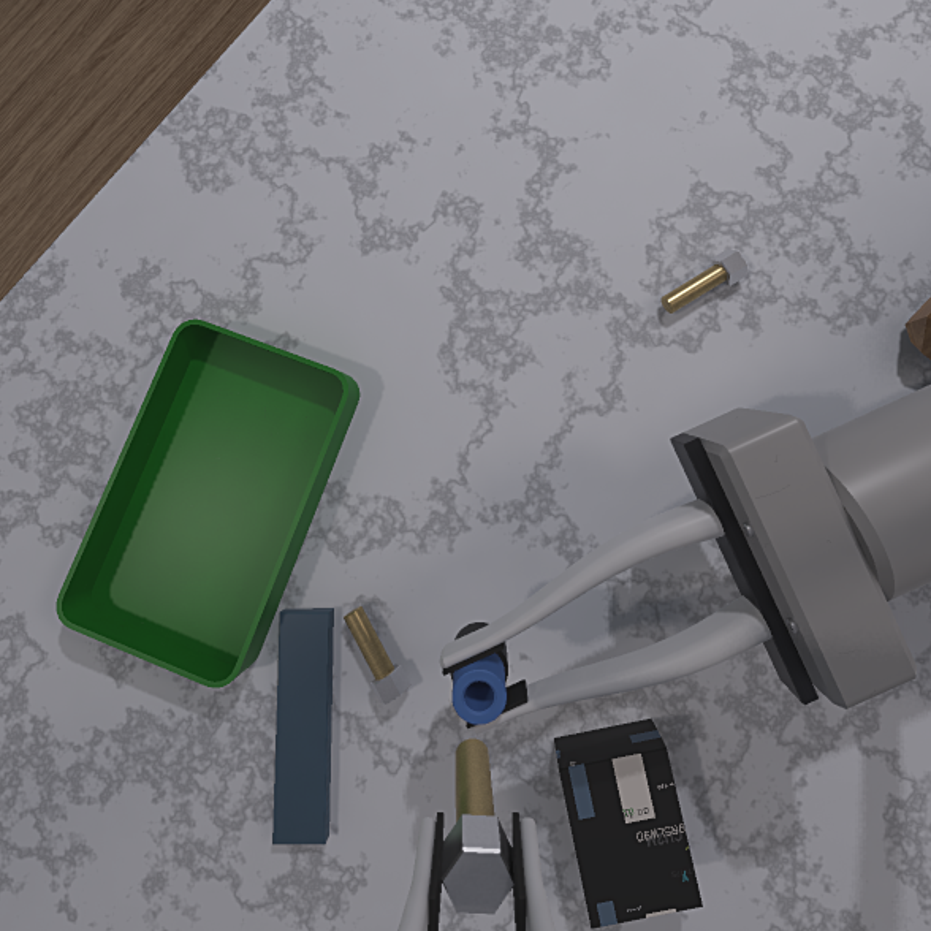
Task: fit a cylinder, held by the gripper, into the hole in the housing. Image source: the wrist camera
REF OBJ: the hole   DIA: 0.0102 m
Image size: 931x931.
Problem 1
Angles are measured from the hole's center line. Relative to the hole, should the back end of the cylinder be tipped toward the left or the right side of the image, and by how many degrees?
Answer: Toward the left side, 3 degrees
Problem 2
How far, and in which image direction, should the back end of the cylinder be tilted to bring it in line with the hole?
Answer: 3° to the left
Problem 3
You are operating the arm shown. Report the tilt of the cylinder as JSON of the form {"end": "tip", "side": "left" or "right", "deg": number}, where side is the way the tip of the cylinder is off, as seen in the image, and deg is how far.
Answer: {"end": "tip", "side": "left", "deg": 3}
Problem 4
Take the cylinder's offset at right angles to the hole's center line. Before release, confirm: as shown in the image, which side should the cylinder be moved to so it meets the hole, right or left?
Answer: Right
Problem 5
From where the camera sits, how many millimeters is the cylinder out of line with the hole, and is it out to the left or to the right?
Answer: 2.0 mm, to the left
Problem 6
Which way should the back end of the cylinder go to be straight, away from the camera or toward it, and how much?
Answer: Toward the camera, 2 degrees.
